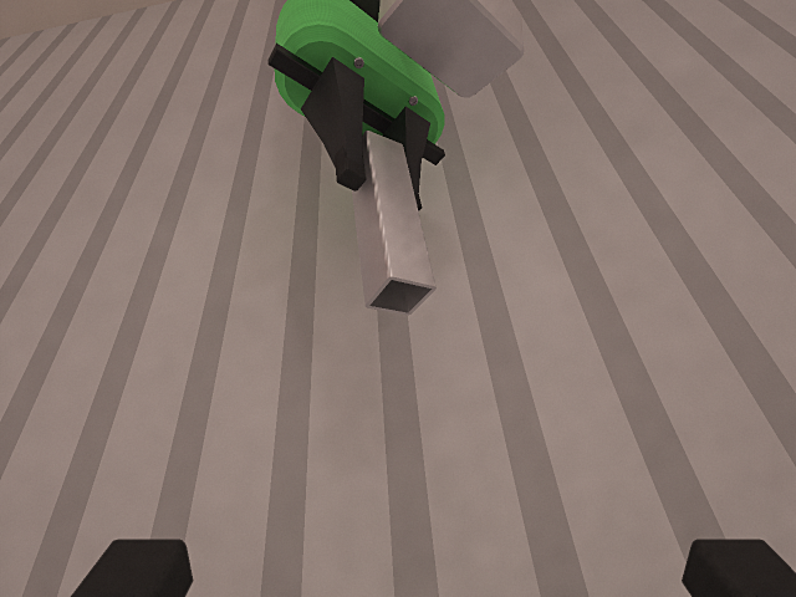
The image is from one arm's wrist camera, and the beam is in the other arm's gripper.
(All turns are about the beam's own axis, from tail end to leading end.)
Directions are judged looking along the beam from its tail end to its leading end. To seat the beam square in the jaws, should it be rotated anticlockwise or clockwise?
anticlockwise

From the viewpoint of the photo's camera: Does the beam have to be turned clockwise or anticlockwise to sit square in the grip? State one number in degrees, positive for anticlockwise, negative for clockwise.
-9

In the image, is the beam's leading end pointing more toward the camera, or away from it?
toward
